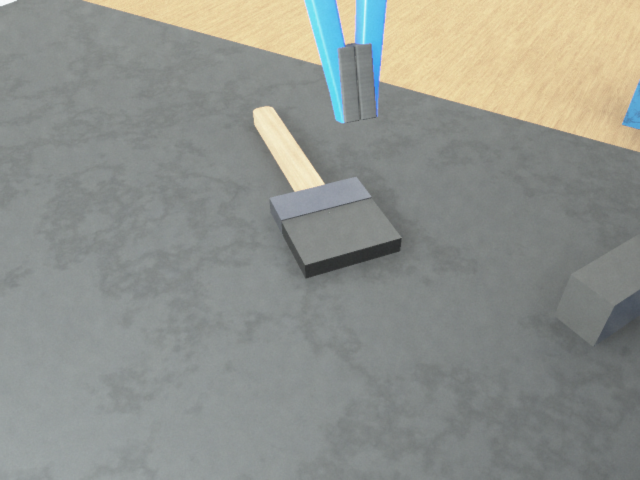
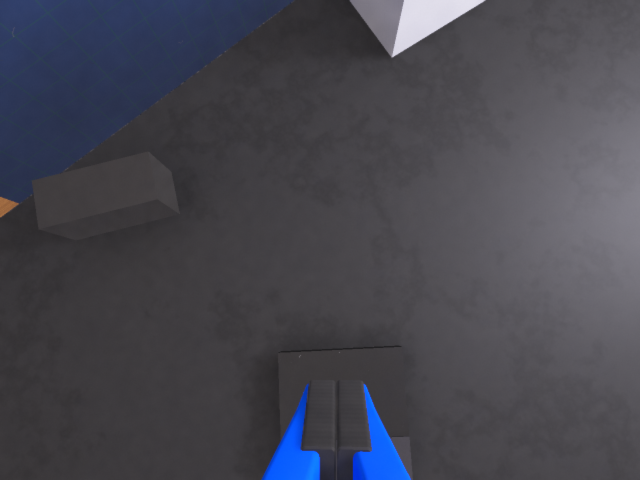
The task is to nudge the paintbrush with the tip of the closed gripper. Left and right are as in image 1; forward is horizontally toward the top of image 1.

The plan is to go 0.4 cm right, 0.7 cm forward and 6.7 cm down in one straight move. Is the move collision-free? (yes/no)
yes
